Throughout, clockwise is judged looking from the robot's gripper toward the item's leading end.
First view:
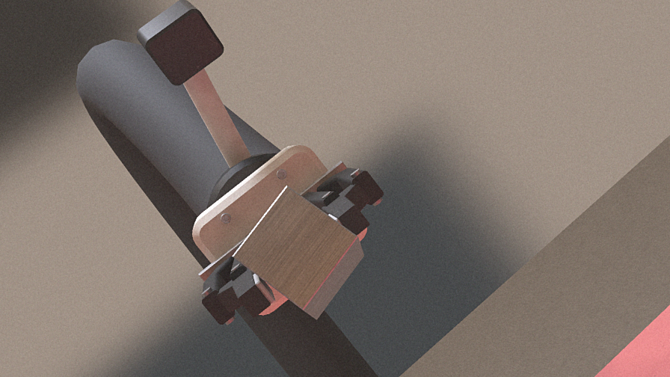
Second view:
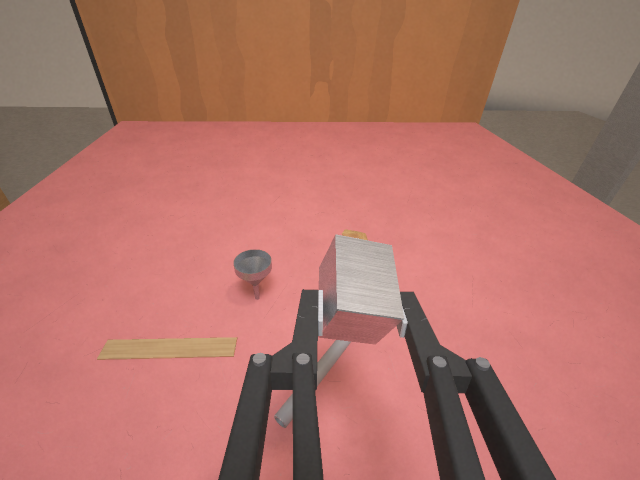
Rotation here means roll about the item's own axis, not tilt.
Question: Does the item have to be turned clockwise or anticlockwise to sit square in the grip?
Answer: anticlockwise

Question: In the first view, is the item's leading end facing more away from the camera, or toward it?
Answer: toward

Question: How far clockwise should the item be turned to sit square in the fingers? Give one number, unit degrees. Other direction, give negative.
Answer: -15
